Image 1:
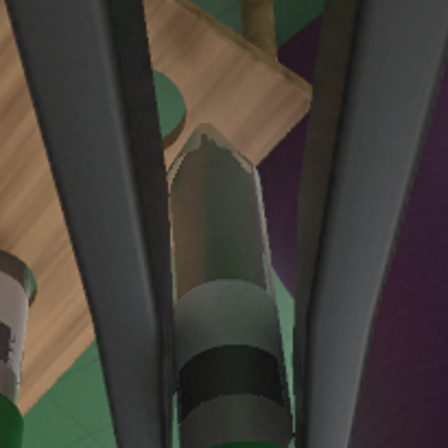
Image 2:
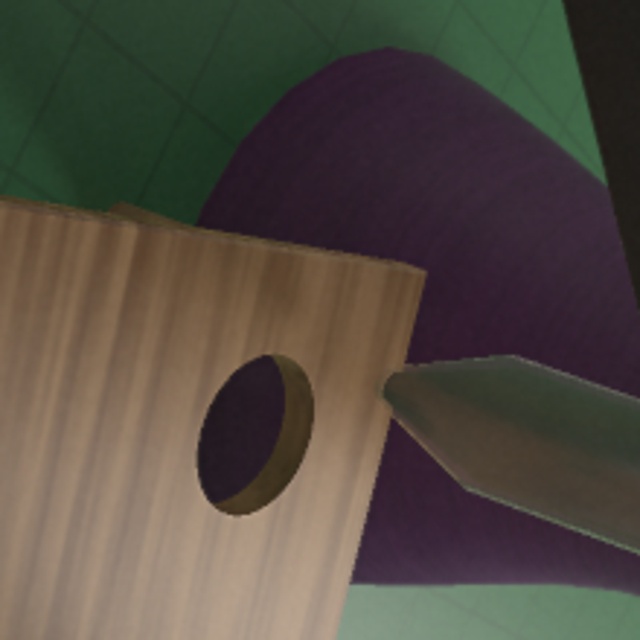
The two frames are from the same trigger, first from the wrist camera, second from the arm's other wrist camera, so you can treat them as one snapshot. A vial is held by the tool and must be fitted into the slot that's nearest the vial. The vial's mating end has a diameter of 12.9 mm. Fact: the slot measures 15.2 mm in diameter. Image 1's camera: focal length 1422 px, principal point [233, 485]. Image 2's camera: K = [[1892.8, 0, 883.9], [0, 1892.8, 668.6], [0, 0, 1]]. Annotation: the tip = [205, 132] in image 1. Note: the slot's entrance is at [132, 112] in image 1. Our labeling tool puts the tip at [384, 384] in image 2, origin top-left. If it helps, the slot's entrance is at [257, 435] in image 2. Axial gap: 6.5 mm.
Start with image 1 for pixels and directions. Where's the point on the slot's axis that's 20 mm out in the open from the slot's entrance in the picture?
[128, 201]

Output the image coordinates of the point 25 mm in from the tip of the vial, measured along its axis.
[218, 256]

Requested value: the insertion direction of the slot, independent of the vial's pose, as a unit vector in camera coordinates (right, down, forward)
[-0.02, -0.75, 0.66]

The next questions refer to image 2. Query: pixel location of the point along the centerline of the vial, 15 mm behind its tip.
[525, 435]

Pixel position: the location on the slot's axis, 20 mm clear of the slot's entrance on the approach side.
[439, 507]

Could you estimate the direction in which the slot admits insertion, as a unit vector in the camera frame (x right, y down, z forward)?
[-0.89, -0.35, 0.30]

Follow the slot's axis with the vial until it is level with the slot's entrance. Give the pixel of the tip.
[327, 363]

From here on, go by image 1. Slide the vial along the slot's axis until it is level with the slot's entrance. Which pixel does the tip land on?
[205, 105]

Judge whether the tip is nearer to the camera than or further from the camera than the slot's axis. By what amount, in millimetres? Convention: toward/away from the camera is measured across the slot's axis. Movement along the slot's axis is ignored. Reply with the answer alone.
2 mm nearer

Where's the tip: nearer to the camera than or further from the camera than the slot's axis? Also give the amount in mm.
2 mm nearer

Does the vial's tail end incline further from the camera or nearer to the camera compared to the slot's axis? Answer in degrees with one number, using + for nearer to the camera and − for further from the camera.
-2

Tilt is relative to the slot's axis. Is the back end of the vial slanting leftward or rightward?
It slants rightward.

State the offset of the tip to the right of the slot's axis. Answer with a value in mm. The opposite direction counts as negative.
+10

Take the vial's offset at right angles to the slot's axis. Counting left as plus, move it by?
10 mm

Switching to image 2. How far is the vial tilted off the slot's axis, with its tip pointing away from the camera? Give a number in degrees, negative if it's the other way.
-4

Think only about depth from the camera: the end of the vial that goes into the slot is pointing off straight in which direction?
Toward the camera
